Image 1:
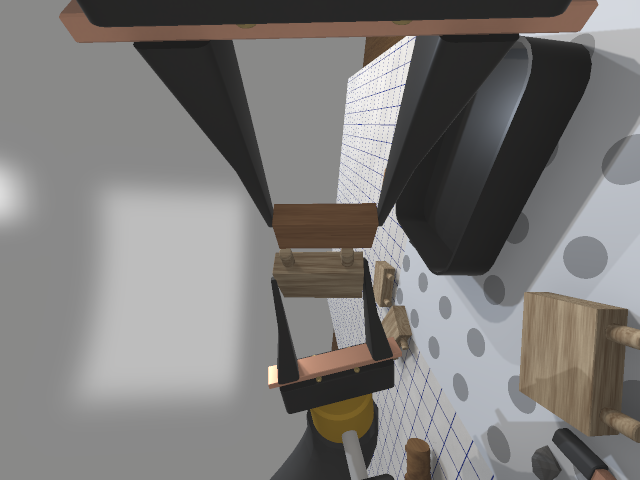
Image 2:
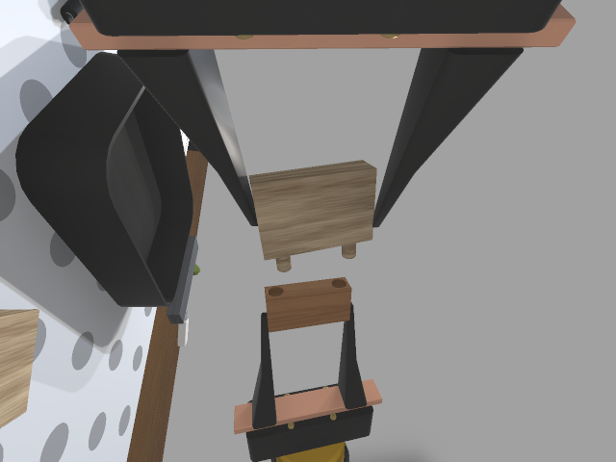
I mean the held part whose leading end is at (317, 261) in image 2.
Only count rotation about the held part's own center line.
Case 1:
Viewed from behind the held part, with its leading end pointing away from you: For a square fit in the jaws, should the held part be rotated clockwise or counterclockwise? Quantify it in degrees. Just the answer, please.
15° clockwise
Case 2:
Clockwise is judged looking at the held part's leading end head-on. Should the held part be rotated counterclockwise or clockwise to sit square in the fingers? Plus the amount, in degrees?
15° counterclockwise
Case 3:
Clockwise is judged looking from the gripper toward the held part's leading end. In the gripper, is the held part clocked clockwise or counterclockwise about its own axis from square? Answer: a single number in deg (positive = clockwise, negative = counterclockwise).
-15
